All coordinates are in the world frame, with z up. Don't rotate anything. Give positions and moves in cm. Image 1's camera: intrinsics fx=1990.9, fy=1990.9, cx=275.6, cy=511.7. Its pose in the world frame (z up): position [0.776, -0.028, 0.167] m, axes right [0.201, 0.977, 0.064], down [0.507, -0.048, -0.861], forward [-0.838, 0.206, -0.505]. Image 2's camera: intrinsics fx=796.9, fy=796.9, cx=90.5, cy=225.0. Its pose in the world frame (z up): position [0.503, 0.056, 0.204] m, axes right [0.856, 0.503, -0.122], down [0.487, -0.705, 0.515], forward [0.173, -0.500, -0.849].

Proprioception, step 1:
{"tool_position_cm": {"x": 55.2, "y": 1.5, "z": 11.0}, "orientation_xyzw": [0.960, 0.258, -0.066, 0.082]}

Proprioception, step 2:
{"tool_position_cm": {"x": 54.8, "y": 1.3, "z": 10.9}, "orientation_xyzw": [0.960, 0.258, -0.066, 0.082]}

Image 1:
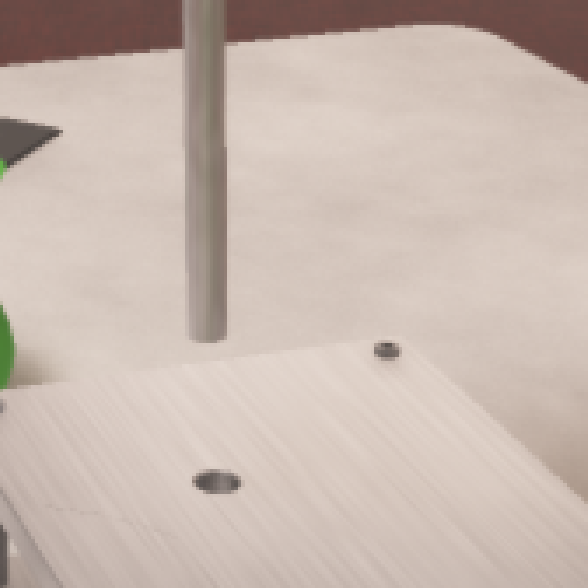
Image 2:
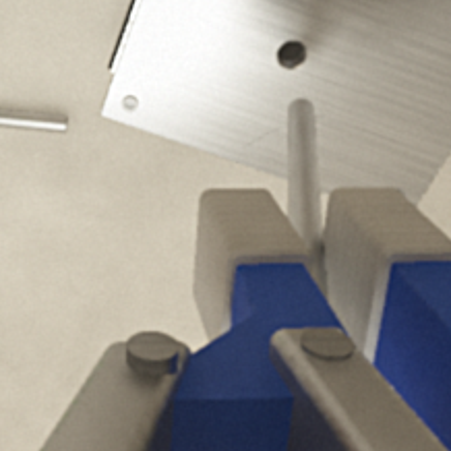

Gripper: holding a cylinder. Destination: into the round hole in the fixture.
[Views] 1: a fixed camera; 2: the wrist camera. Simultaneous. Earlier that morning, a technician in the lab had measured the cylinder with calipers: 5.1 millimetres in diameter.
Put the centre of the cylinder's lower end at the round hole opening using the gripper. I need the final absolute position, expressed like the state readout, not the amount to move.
{"x": 54.6, "y": 1.6, "z": 8.7}

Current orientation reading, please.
[0.960, 0.258, -0.066, 0.082]
